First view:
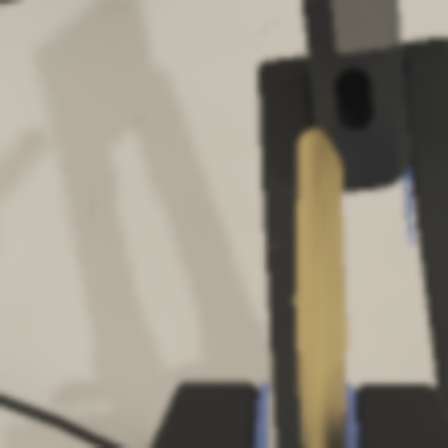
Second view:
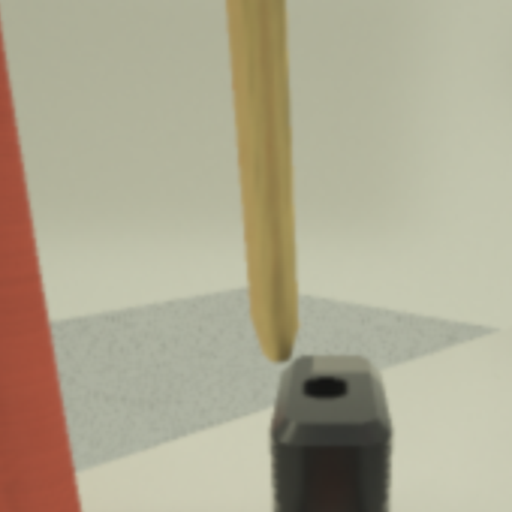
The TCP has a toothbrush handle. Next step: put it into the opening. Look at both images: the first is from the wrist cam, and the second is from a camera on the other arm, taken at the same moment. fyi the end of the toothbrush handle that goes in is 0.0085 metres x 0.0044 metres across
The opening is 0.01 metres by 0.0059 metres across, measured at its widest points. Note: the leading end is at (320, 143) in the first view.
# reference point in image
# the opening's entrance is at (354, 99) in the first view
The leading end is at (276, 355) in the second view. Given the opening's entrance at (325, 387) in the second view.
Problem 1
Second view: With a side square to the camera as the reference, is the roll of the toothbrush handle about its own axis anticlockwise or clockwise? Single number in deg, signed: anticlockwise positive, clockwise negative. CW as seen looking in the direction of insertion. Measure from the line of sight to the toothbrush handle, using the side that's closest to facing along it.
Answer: 18.6
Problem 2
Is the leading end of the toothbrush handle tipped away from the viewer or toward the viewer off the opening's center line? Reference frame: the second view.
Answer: Away
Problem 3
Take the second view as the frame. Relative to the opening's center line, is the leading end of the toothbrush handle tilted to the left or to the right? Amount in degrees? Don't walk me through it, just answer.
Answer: Right, 1.0°
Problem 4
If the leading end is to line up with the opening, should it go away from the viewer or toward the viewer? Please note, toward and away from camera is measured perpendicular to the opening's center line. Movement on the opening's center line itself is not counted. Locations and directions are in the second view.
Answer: Away
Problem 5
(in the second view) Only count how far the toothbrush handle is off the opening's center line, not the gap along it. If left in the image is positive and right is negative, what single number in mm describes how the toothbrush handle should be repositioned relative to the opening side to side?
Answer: -6 mm
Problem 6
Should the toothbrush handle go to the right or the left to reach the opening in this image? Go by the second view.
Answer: The right
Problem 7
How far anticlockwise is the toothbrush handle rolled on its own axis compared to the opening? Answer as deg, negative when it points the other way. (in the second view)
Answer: 23.1
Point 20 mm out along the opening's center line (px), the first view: (358, 144)
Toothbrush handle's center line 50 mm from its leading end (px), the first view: (322, 335)
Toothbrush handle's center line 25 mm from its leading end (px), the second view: (262, 111)
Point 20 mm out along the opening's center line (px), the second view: (324, 216)
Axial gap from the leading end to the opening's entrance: 5 mm
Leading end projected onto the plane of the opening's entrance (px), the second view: (278, 397)
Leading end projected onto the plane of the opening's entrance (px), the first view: (320, 131)
